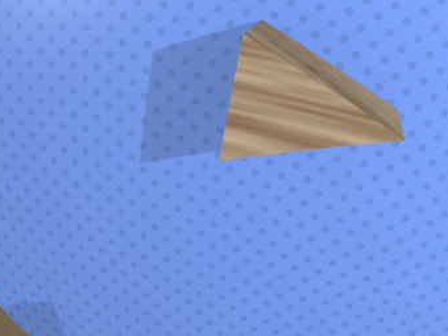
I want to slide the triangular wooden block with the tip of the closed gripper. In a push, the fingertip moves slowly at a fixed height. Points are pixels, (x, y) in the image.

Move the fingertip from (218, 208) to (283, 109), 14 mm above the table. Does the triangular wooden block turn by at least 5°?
Yes.
